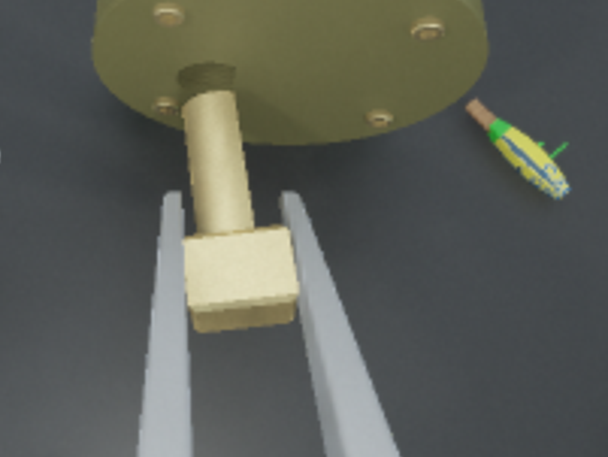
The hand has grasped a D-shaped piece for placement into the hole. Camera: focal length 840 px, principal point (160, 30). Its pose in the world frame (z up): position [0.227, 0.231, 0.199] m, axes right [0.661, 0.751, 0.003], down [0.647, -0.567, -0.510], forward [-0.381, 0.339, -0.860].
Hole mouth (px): (211, 79)
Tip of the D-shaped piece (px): (215, 106)
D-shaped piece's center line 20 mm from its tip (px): (229, 204)
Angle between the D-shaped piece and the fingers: 33.3°
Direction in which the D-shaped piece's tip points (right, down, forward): [-0.09, -0.85, 0.52]
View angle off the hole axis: 62.6°
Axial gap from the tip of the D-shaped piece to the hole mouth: 3 mm
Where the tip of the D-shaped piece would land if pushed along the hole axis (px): (216, 91)
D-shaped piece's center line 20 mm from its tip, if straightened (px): (212, 205)
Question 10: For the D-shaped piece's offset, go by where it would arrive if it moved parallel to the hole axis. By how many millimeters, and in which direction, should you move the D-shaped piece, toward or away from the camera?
5 mm toward the camera
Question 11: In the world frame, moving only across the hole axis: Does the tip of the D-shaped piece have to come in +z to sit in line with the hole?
Yes
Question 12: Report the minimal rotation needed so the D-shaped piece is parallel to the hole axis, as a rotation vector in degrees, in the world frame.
[1, 1, -9]
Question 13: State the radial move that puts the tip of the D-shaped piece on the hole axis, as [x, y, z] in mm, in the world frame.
[-0.8, -0.8, 4.7]
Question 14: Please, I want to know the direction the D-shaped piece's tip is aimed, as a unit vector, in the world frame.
[-0.81, 0.59, -0.01]
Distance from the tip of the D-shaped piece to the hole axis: 5 mm
